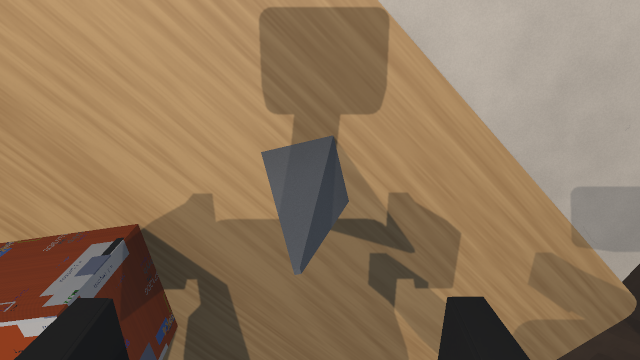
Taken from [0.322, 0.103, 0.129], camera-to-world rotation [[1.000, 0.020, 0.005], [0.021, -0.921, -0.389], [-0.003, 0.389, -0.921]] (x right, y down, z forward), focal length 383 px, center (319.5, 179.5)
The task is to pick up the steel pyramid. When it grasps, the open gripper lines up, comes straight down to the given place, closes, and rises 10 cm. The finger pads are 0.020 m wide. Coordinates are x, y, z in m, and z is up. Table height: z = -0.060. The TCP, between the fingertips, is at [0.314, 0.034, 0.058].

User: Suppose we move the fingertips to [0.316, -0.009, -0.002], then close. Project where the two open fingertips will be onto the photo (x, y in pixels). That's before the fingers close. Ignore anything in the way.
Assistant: [212, 301] and [392, 300]

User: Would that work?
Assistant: No

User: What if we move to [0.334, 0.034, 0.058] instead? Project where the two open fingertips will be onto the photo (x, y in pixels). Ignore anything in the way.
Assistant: [202, 332] and [522, 331]

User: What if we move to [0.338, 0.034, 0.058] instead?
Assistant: [222, 333] and [542, 332]

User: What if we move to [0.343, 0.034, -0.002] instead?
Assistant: [271, 215] and [471, 214]

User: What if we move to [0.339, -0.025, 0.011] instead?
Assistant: [262, 355] and [447, 354]
